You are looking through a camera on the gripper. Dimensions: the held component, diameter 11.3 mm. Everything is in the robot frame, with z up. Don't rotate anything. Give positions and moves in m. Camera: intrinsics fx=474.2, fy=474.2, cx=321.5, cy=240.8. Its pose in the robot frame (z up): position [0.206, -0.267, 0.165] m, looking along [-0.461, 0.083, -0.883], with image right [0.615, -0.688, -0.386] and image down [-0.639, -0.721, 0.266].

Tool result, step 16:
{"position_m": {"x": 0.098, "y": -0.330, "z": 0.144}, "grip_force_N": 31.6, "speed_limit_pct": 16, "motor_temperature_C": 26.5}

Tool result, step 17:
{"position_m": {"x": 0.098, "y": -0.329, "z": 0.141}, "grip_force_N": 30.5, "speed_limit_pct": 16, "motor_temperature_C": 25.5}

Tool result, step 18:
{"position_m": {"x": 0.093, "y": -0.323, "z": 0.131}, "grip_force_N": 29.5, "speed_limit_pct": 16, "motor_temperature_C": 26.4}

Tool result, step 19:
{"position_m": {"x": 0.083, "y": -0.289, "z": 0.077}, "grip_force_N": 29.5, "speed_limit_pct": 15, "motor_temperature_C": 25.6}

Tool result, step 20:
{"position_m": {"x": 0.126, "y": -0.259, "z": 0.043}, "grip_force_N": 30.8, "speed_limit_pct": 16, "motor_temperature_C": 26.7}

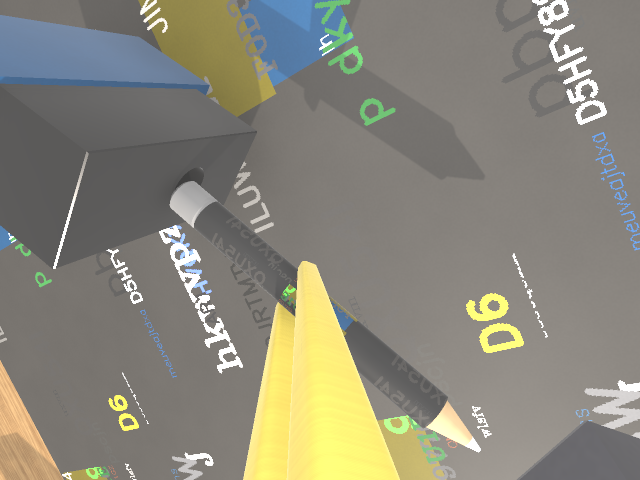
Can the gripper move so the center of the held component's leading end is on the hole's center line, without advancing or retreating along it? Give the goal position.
{"x": 0.126, "y": -0.259, "z": 0.037}

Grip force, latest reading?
30.8 N

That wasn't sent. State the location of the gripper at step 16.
{"x": 0.098, "y": -0.330, "z": 0.144}

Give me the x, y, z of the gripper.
{"x": 0.126, "y": -0.259, "z": 0.043}
